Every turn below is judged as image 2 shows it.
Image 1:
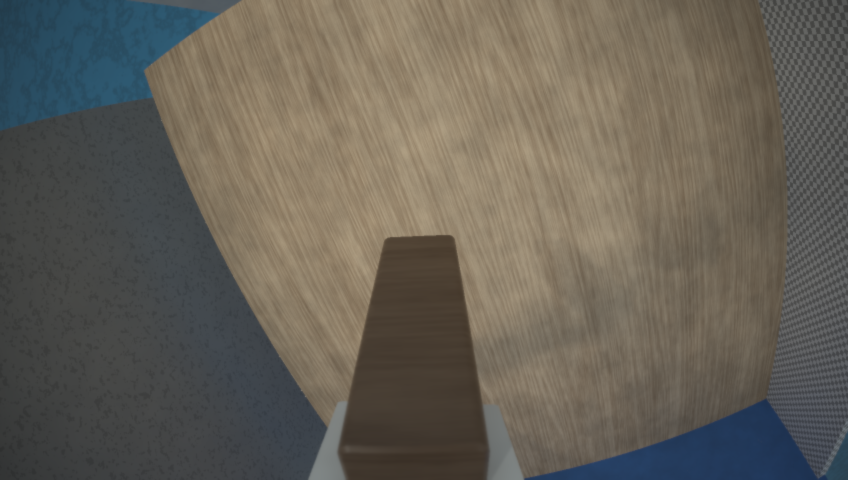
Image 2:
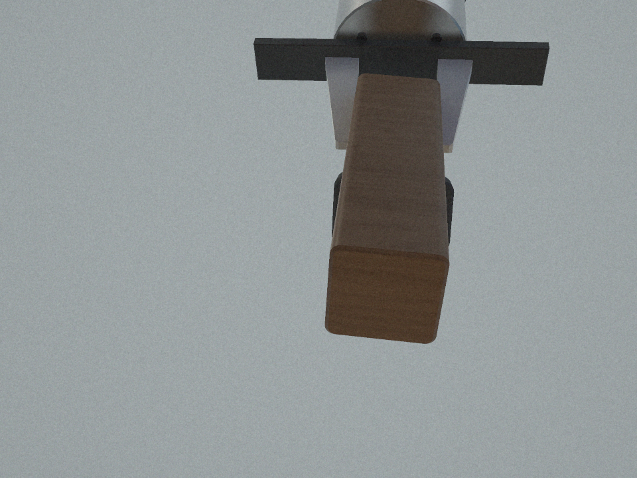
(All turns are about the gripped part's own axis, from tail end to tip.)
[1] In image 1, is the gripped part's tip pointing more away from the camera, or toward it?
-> Away
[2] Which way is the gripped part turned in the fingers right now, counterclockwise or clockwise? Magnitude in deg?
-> Clockwise, 4 degrees
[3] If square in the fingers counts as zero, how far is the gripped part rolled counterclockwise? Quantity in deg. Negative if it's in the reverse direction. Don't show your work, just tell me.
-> -4
